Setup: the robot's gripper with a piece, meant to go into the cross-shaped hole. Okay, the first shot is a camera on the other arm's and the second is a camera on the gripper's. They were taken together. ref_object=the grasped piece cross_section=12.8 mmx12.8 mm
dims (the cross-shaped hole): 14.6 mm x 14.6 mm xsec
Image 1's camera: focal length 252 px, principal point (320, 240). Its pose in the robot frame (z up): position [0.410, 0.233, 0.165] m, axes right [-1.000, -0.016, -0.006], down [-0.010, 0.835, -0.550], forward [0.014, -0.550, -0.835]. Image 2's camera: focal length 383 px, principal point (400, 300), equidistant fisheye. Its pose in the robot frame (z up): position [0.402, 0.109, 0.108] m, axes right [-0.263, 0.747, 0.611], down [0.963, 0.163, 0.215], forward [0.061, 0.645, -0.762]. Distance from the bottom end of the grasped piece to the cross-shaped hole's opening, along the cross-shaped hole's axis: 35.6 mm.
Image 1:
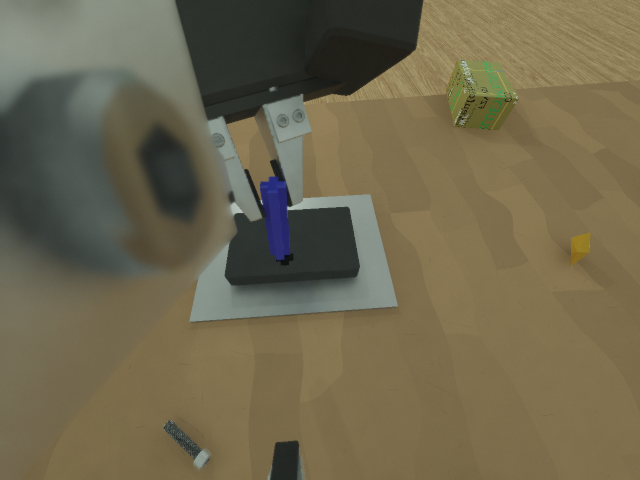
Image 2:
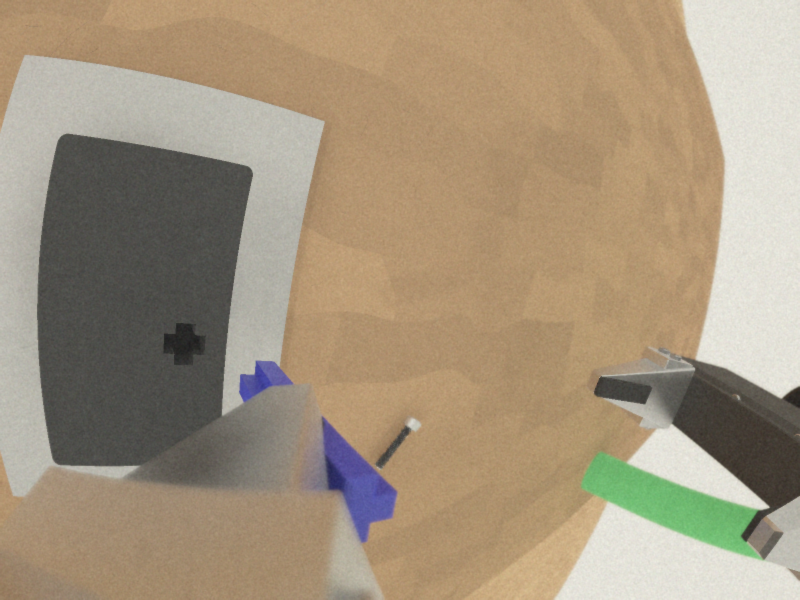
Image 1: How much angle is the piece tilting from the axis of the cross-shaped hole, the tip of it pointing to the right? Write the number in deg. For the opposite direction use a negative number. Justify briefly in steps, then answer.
Tip at (280, 252)
50 mm back along its center line: (274, 195)
If it were straight, that would be at (267, 203)
The difference has a component of 8.6 px to the right
At about 1.95 px/mm, that's 8.6 / 1.95 = 4.4 mm
Its rear end leans asin(4.4 / 50) = 5° that way, so its tip points to the left
Final answer: -5
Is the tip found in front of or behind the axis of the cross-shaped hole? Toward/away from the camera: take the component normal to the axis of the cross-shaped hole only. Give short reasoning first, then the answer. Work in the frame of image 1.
Image 1: tip at (280, 252), cross-shaped hole at (284, 257)
Image 2: tip at (262, 382), cross-shaped hole at (184, 344)
Let g be the gap along the axis, d the offset away from image 1's camera, and s the offset to the right in image 1
s ≈ -2.0 mm
In image 1 it looks 3.9 mm out along the axis: 0.51 g + 0.86 d + 0.01 s = 3.9
In image 2 it looks 15.8 mm across the axis (right is positive): -0.98 d + 0.19 s = 15.8
Solving: g = 35.5 mm, d = -16.5 mm
Final answer: in front
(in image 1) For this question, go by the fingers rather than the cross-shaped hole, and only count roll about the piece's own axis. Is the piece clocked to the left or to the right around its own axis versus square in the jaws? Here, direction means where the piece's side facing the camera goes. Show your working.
Across its tip, its midline runs from (272, 252) to (289, 252)
Square in the fingers, that would run from (272, 255) to (288, 249)
So it's rolled about 24° to the left
Final answer: left
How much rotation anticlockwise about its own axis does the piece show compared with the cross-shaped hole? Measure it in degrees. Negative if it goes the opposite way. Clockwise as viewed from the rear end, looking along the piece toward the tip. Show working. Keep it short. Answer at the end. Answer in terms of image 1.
Across its tip, its midline runs from (272, 252) to (289, 252)
Matched to the cross-shaped hole, that would run from (272, 252) to (289, 252)
So it's rolled about 0°
Final answer: 0
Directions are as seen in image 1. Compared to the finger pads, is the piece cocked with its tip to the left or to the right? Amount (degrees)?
left, 6°
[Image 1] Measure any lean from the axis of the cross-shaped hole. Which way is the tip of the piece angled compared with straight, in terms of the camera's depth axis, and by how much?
Toward the camera, 5°
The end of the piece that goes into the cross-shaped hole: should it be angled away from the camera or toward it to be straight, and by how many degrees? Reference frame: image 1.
Away from the camera, 5°
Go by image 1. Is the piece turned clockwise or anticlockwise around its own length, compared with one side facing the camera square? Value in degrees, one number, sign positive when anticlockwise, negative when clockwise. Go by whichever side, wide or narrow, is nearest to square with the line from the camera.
-7
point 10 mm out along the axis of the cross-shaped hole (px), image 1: (283, 251)
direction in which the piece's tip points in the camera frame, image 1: [-0.05, 0.64, 0.77]
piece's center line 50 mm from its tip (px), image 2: (337, 487)
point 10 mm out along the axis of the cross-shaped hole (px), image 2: (188, 354)
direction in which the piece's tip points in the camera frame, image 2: [-0.53, -0.14, 0.83]
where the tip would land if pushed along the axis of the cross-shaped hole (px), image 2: (230, 341)
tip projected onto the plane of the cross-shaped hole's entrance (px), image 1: (286, 275)
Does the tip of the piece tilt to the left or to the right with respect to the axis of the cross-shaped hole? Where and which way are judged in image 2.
right
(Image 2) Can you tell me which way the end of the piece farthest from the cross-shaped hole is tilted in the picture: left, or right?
Left
